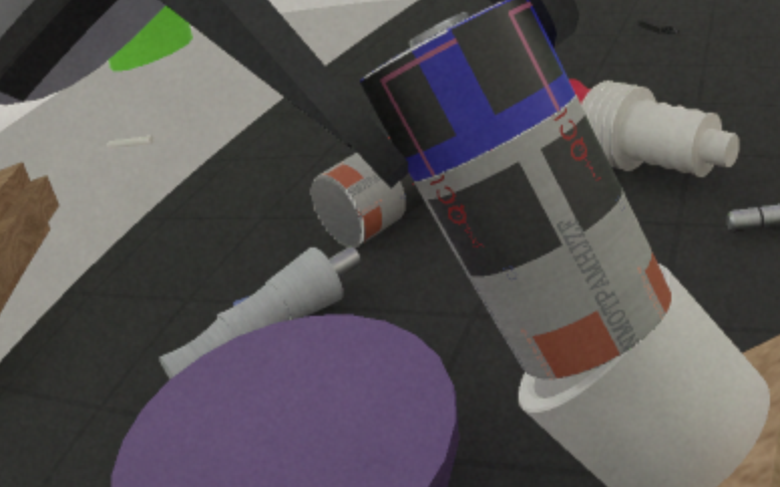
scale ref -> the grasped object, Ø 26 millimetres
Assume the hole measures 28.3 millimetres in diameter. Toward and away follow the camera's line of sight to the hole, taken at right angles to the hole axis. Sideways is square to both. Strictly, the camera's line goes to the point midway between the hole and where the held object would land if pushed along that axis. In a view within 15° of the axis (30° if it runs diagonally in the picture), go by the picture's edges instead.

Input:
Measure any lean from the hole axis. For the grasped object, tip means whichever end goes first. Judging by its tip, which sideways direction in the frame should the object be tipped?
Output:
Right
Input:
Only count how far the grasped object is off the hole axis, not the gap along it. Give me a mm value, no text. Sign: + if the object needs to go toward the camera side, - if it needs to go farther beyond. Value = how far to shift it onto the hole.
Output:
-13.8
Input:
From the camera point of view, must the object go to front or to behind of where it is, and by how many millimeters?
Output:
To behind, 13.8 mm
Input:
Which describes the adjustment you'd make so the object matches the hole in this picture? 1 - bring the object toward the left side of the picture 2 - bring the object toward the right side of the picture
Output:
1
